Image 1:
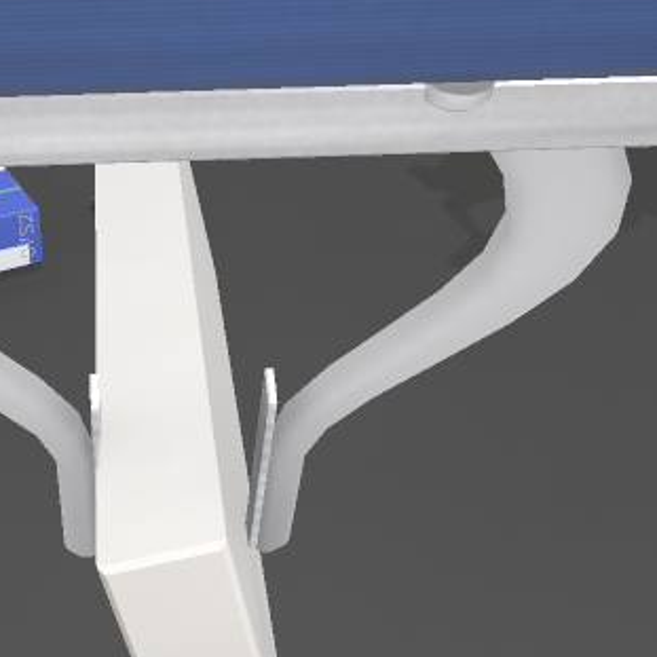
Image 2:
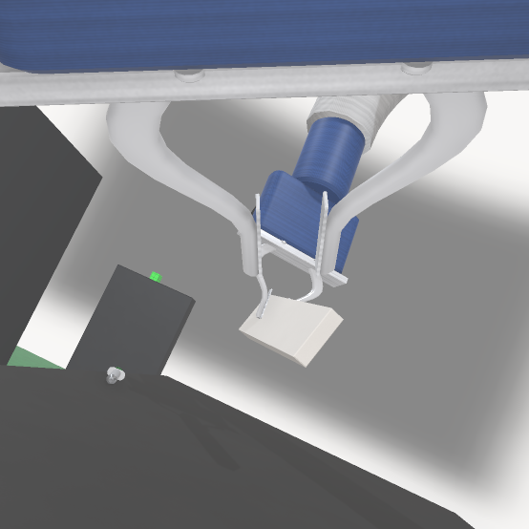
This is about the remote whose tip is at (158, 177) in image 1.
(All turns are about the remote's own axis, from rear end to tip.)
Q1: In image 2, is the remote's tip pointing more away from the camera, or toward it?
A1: toward

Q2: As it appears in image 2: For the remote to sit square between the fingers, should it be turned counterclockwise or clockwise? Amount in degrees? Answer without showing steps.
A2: counterclockwise, 14°
